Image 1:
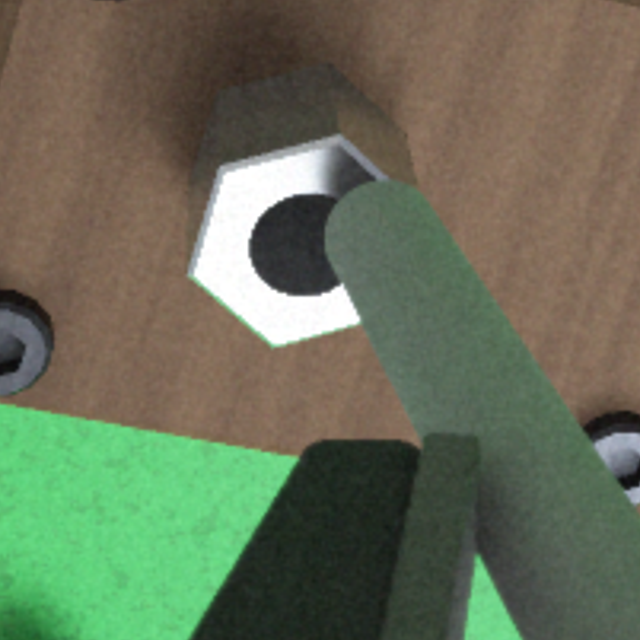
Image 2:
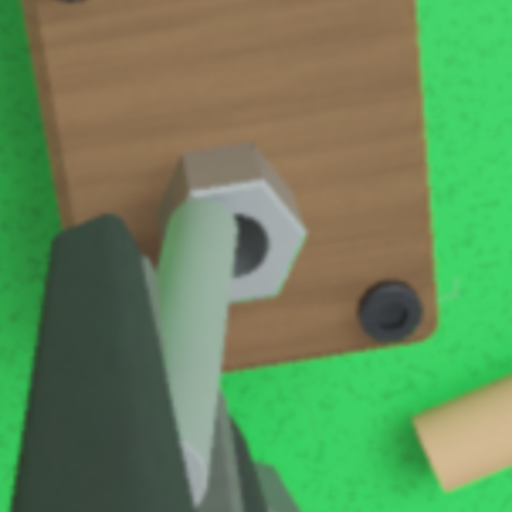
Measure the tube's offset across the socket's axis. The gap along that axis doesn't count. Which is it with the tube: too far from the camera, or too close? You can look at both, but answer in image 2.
Too close to the camera, 3.6 mm.
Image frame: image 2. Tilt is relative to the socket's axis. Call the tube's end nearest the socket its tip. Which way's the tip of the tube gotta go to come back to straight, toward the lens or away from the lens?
Toward
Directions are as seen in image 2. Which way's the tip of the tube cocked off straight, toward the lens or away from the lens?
Away
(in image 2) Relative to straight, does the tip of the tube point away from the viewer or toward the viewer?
away
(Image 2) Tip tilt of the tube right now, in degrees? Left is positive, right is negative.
-7°
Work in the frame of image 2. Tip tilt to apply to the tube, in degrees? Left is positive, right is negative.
+7°
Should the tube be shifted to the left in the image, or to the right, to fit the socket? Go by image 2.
It should be shifted to the right.
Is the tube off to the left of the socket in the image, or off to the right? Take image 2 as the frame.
It's off to the left.
